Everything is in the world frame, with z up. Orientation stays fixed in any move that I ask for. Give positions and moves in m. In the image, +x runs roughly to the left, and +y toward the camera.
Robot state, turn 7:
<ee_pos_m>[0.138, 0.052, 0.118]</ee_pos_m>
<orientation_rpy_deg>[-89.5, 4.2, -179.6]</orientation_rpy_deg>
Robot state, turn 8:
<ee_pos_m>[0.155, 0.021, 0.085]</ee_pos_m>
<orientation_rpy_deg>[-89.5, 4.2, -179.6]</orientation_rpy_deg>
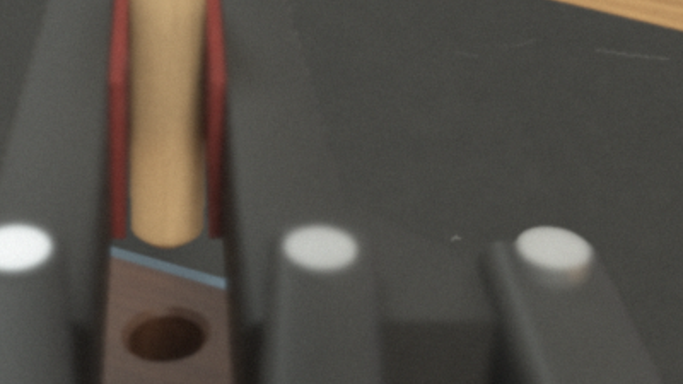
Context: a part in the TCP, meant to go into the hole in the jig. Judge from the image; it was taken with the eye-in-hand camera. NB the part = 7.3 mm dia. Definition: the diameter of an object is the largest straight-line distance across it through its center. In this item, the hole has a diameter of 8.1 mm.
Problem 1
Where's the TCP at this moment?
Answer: [0.155, 0.021, 0.085]
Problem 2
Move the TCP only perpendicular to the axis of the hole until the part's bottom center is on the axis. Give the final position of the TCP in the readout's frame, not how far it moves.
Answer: [0.156, 0.021, 0.085]
